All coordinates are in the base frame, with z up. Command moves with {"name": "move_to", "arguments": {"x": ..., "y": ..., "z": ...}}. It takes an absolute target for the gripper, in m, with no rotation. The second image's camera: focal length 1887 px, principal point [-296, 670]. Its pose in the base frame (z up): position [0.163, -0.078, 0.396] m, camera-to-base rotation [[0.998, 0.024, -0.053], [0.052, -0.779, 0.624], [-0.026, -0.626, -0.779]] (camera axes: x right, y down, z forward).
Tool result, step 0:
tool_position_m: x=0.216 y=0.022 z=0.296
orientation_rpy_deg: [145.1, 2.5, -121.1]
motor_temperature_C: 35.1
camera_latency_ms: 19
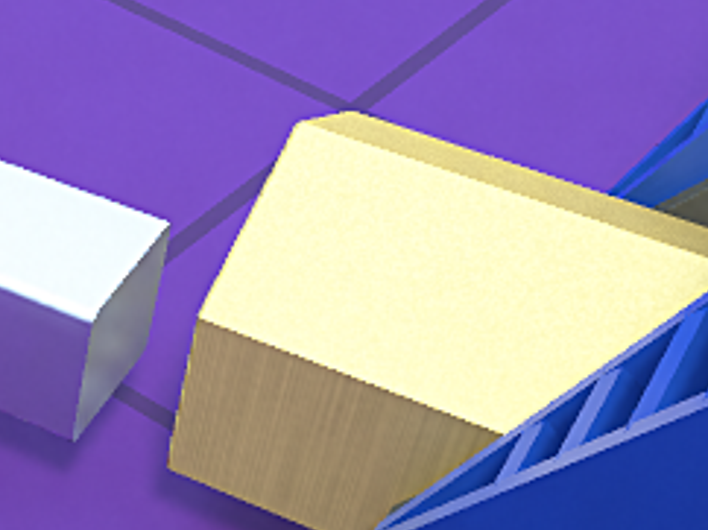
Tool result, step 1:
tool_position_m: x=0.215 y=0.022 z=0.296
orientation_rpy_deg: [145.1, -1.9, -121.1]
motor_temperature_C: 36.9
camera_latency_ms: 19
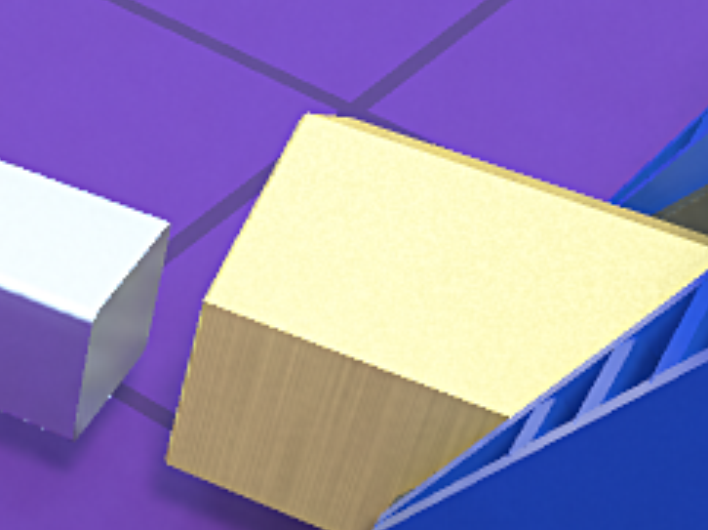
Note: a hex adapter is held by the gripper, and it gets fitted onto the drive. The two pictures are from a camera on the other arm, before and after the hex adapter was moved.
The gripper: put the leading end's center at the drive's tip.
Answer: {"name": "move_to", "arguments": {"x": 0.205, "y": 0.018, "z": 0.295}}
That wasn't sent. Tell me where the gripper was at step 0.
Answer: x=0.216 y=0.022 z=0.296
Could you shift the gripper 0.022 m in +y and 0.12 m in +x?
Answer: {"name": "move_to", "arguments": {"x": 0.335, "y": 0.044, "z": 0.296}}
